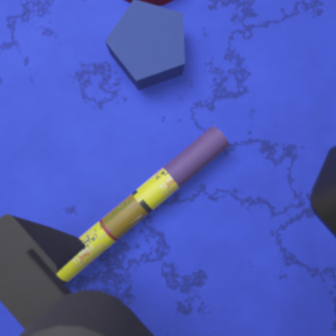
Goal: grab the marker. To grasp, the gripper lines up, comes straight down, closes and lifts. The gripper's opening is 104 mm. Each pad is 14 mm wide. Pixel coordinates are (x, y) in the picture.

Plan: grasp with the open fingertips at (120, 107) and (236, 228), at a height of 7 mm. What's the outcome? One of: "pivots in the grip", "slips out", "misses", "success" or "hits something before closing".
success
